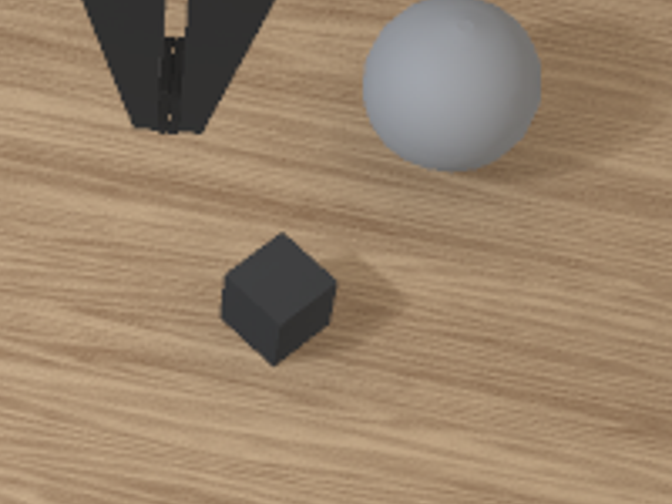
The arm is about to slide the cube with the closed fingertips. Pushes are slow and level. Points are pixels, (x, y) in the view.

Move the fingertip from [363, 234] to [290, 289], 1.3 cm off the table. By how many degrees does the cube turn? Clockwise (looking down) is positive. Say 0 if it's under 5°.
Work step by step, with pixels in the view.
In the view, it goes mostly left.
The center of mass is at [277, 299].
The push's line passes through the center of mass.
Pushing left, through the center of mass, slides it with almost no turn.
Answer: 0
